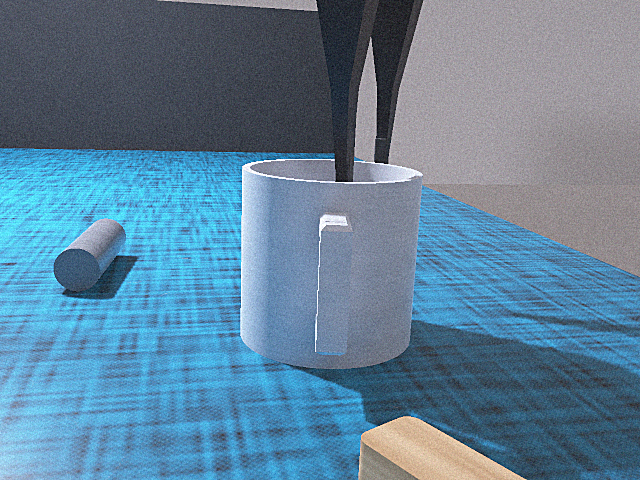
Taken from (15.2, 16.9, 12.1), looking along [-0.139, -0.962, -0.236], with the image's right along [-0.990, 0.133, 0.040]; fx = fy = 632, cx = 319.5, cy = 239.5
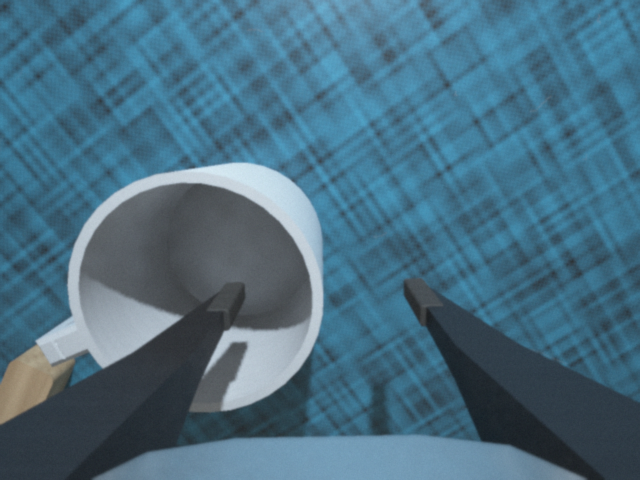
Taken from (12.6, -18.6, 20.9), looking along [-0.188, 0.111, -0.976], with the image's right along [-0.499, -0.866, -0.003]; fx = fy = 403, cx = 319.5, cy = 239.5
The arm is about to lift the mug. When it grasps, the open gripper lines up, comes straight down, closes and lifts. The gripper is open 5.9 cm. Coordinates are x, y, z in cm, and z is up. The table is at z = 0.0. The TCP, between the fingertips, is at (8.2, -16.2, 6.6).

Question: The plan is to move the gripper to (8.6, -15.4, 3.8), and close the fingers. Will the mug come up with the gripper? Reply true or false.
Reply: true

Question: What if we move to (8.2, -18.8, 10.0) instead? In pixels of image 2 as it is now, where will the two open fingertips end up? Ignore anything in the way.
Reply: (301, 287) and (509, 283)

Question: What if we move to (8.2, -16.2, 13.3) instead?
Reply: (187, 398) and (466, 393)

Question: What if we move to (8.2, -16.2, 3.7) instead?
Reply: (257, 268) and (390, 265)

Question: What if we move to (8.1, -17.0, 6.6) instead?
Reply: (263, 281) and (422, 277)

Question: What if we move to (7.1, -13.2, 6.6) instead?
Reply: (193, 349) and (345, 346)

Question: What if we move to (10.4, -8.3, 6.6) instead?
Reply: (40, 339) and (192, 336)

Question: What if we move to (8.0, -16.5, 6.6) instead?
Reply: (254, 290) and (412, 287)

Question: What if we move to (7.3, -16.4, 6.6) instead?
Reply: (261, 307) and (417, 304)
